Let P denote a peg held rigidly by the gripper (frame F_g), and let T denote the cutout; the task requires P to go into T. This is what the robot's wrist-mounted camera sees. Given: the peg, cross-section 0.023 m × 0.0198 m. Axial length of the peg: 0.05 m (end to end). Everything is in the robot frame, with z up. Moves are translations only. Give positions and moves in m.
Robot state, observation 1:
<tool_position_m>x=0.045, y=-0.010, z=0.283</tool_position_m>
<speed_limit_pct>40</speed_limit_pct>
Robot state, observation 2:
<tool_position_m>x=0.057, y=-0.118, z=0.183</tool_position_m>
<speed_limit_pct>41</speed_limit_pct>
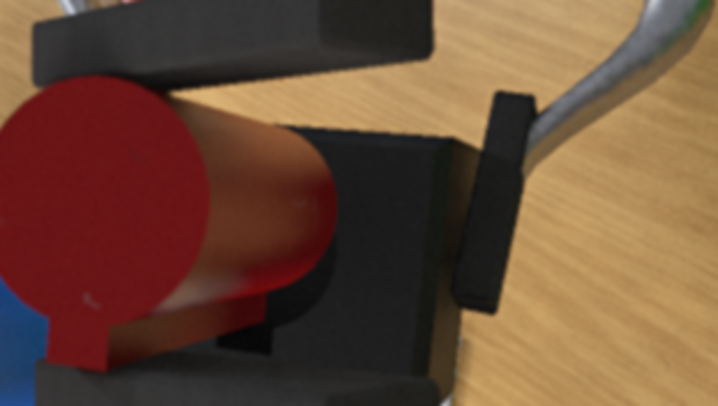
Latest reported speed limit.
41%
